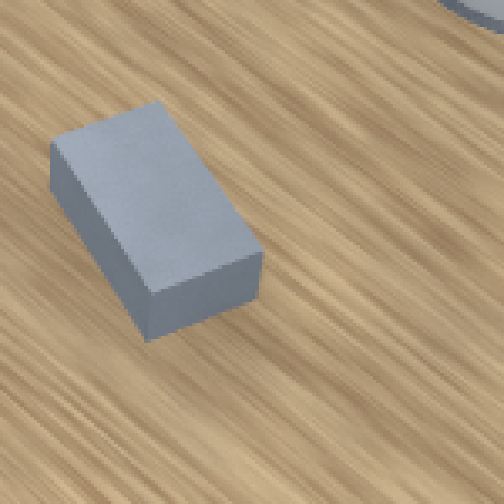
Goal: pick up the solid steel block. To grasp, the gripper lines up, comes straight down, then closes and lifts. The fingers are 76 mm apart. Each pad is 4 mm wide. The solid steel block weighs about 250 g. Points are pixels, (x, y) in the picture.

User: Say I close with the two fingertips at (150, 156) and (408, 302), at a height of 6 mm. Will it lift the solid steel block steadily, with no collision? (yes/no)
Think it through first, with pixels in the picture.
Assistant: Way in: a finger hits the solid steel block at (147, 124).
Answer: no
